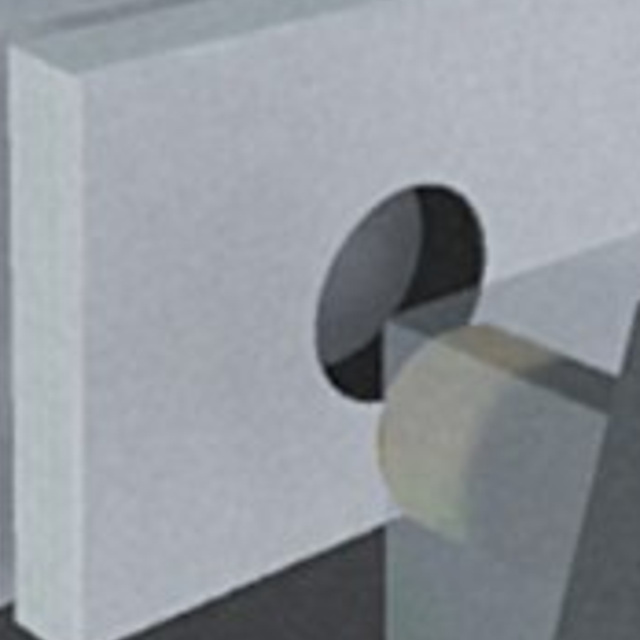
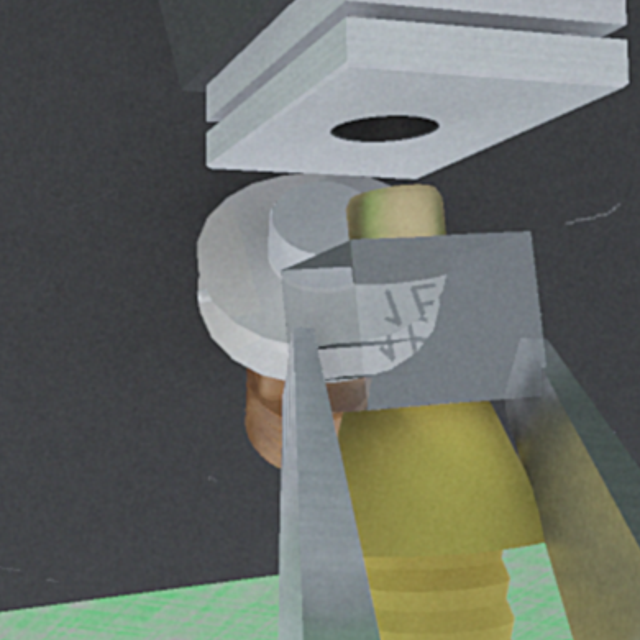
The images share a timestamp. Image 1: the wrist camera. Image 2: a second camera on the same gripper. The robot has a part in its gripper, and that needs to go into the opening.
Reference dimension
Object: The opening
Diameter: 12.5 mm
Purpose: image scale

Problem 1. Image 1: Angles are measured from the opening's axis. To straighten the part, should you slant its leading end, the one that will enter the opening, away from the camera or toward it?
toward

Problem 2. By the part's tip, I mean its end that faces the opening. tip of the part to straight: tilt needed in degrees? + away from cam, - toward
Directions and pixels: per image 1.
-4°

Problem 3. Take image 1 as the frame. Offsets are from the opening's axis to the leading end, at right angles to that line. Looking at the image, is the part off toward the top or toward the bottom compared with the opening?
It's off toward the bottom of the image.

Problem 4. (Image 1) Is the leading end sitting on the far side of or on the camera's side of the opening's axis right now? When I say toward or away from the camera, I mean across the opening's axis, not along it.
Camera's side

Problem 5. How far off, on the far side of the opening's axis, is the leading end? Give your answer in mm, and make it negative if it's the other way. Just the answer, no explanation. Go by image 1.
-3.4
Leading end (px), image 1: (446, 418)
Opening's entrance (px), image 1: (403, 294)
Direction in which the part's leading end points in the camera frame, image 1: [-0.76, -0.32, 0.57]
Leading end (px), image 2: (392, 194)
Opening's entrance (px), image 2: (384, 129)
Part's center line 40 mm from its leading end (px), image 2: (429, 542)
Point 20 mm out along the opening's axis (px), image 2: (387, 292)
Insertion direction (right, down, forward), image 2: [0.00, -1.00, 0.09]
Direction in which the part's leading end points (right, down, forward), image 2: [-0.08, -0.99, 0.09]
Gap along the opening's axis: 9.3 mm
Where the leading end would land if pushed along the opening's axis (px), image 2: (390, 116)
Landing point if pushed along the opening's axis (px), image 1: (326, 352)
